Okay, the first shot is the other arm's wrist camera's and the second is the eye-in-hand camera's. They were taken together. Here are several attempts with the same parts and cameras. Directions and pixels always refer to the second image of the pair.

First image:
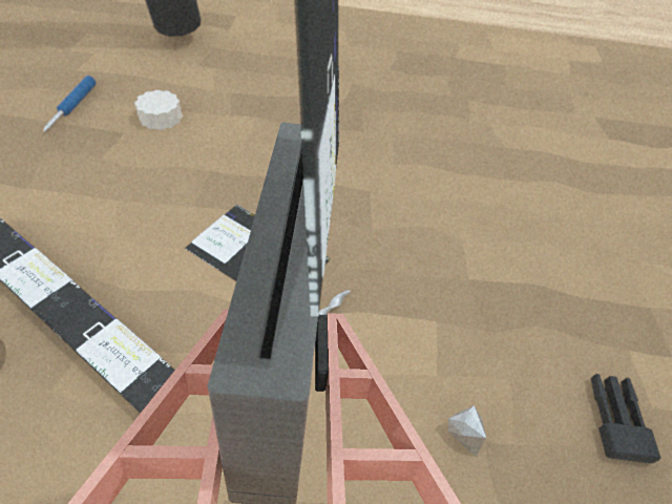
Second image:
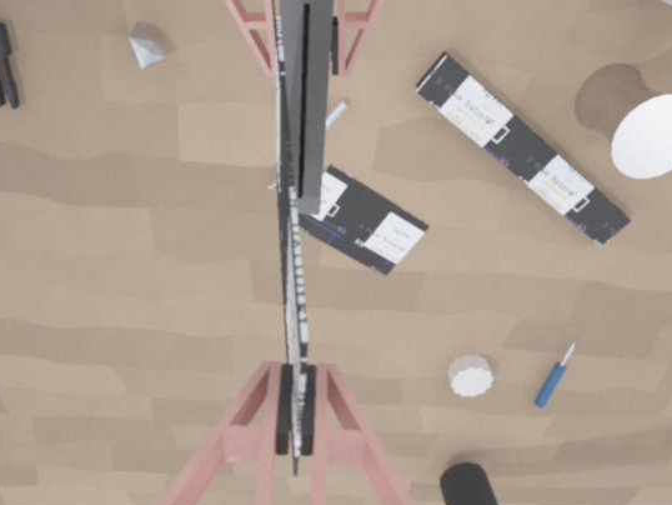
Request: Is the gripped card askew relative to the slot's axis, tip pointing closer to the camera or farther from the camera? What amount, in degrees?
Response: Closer, 9.3°

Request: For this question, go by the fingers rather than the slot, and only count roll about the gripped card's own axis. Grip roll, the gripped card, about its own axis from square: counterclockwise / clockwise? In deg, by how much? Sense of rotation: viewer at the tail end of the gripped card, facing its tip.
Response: Clockwise, 0.6°

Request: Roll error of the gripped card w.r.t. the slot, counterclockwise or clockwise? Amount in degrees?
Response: 0.0°

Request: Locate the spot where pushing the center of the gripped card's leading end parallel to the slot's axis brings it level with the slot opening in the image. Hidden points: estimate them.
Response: (279, 109)

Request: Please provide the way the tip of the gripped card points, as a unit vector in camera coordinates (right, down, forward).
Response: [-0.11, -0.81, 0.58]

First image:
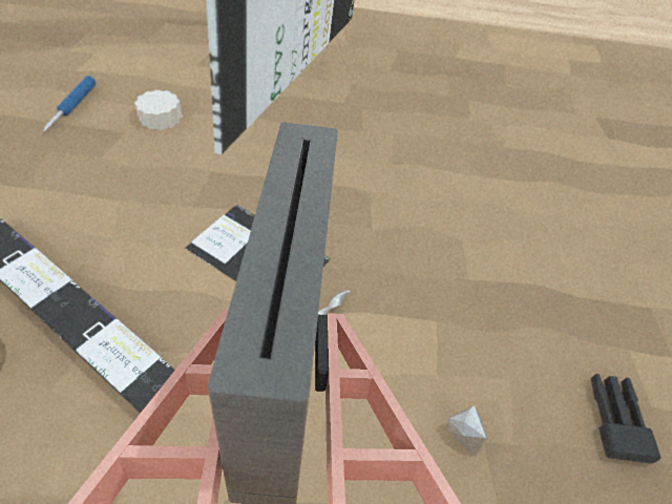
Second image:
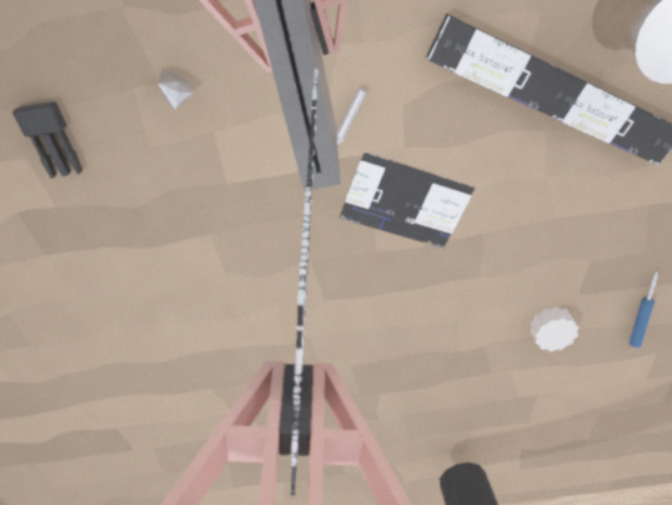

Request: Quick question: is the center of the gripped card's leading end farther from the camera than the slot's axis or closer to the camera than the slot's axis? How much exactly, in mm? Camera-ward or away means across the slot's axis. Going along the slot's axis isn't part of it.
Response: Farther, 11.7 mm

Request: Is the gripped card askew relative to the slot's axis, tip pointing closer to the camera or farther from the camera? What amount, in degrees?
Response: Closer, 0.4°

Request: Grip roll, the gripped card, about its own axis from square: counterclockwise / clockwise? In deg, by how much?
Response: 0.0°

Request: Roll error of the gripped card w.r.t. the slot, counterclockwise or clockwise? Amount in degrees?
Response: Clockwise, 14.9°

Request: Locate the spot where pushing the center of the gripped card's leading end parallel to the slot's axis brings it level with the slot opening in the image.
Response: (311, 130)

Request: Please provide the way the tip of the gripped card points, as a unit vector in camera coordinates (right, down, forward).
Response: [-0.01, -0.68, 0.73]

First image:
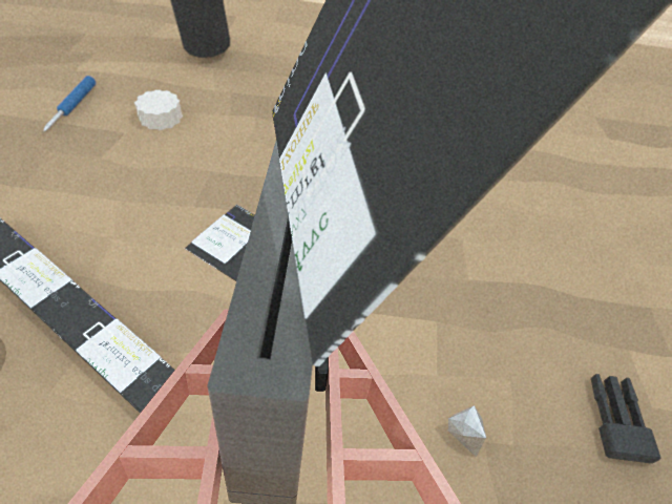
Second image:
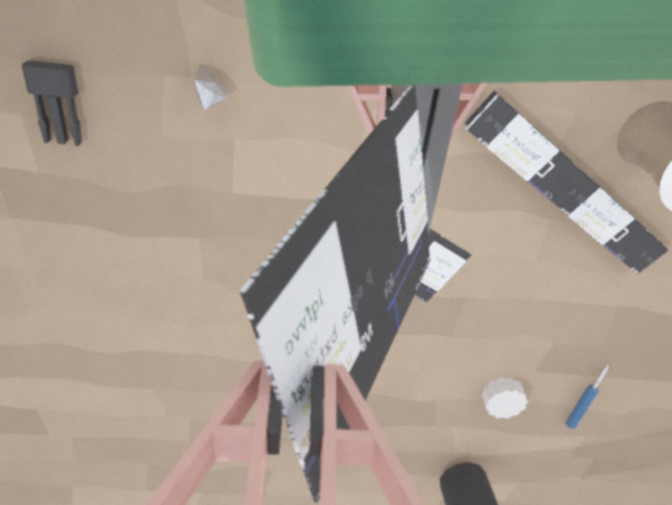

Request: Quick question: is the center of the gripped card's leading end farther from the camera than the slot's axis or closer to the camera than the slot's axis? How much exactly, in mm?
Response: Closer, 3.4 mm

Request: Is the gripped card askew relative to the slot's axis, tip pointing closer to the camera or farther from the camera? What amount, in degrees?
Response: Farther, 7.5°

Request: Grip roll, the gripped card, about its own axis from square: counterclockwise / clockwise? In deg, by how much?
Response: Counterclockwise, 15.4°

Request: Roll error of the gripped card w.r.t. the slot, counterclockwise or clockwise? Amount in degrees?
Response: Counterclockwise, 15.3°

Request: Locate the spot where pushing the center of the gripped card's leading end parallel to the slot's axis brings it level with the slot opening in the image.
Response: (420, 170)

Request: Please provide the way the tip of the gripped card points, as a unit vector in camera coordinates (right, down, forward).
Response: [0.37, -0.62, 0.69]
